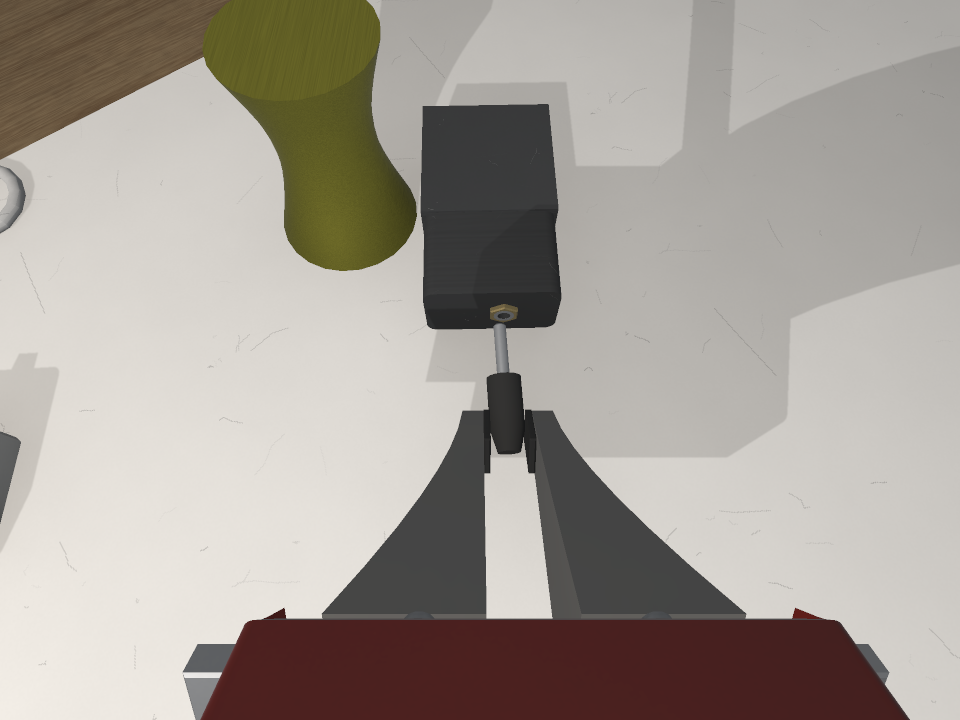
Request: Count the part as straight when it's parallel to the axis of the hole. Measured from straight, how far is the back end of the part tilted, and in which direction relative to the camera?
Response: 4°, away from the camera

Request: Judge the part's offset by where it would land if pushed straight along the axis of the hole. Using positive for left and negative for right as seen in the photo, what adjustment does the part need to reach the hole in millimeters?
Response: -1.5 mm

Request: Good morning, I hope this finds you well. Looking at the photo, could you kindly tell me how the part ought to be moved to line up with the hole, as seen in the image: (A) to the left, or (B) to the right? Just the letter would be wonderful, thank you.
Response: B

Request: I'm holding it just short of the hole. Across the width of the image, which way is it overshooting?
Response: To the left.

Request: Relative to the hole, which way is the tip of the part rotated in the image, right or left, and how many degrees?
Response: Left, 2 degrees

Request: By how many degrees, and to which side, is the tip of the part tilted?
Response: 2° to the left
